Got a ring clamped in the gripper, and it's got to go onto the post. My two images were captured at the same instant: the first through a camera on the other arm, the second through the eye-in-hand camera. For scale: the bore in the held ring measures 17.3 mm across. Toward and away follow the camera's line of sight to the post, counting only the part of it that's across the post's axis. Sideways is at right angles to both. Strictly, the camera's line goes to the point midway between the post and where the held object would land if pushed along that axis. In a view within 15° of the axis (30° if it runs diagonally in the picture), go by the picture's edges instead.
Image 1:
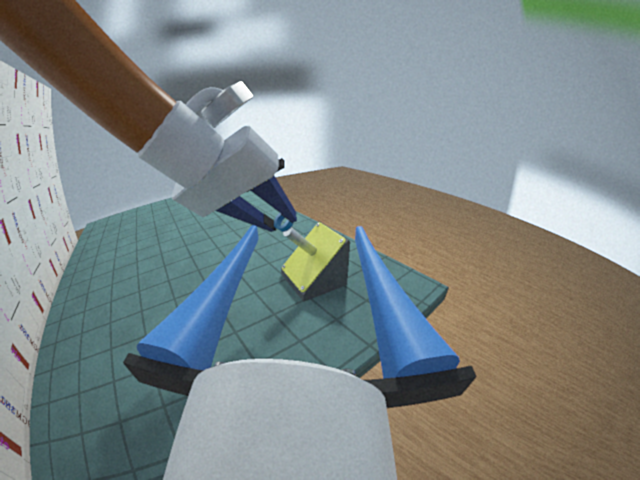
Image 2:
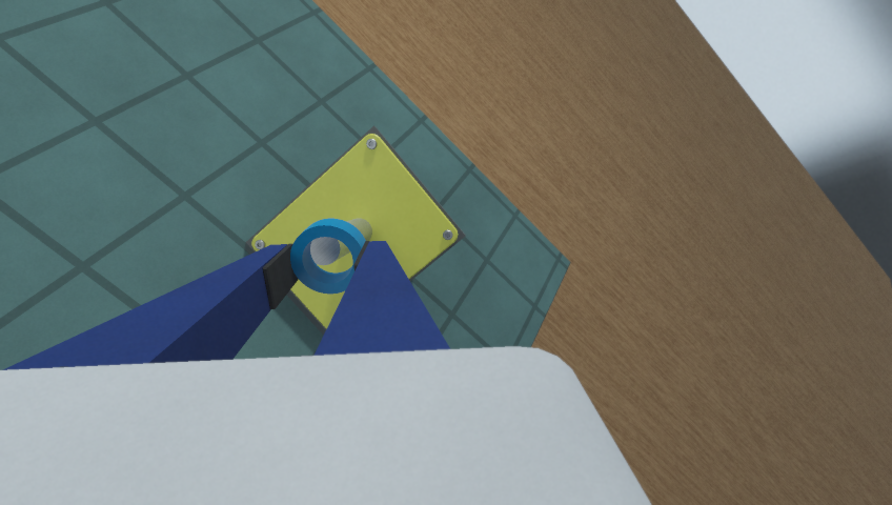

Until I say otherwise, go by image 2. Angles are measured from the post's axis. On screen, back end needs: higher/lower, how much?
Higher, 11°
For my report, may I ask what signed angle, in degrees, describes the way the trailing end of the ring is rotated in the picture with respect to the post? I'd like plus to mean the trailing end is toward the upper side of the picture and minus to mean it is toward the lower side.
-11°
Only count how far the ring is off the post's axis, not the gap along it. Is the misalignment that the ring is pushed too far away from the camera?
No
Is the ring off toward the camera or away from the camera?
toward the camera
